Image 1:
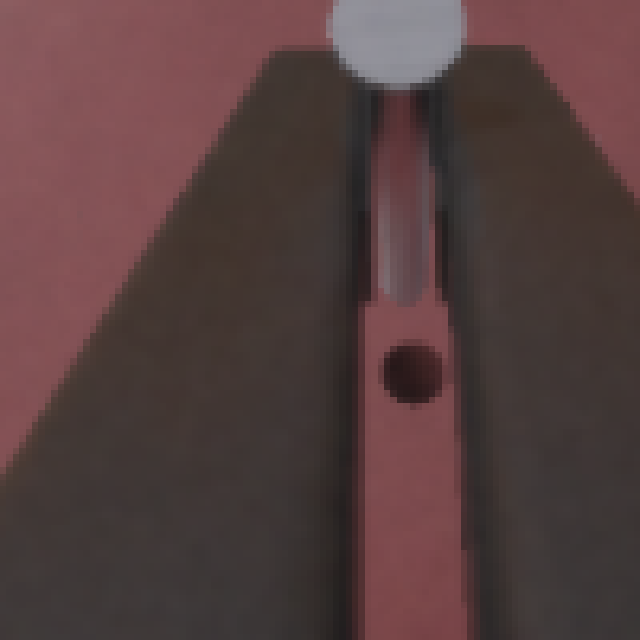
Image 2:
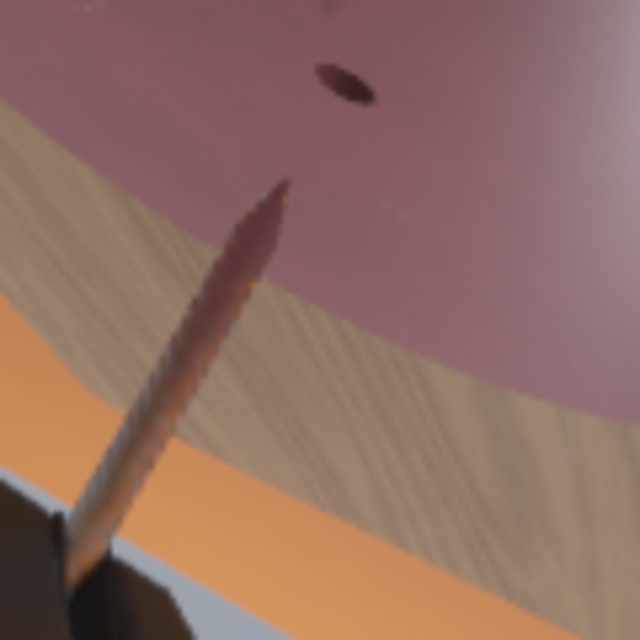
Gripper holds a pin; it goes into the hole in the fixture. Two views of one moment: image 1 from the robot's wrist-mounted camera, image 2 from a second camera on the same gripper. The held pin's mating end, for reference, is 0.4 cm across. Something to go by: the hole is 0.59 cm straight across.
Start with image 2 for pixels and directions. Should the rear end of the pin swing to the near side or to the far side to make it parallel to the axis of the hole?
far side

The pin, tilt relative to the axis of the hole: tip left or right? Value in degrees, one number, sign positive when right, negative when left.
-1

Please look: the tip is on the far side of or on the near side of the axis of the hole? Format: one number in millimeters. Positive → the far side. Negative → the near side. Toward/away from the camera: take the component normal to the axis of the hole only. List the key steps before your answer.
Image 2: tip at [287, 179], hole at [345, 84]
Image 1: tip at [405, 305], hole at [413, 372]
Let g be the gap along the axis, d the offset away from image 2's camera, and s the offset to the right in image 2
s ≈ -0.2 mm
In image 2 it looks 9.3 mm out along the axis: 0.93 g + 0.37 d = 9.3
In image 1 it looks 5.5 mm out along the axis: 0.4 g + 0.87 d - 0.28 s = 5.5
Solving: g = 9.2 mm, d = 2.0 mm
Final answer: 2.0

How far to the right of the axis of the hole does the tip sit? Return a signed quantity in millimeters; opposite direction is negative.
-0.2
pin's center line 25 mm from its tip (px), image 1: [402, 188]
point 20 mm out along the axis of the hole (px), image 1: [409, 268]
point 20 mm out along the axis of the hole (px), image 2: [229, 282]
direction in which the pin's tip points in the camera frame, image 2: [0.51, -0.81, 0.30]
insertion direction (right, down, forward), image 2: [0.53, -0.82, 0.21]
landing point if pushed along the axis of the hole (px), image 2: [339, 90]
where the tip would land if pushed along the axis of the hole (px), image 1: [407, 352]
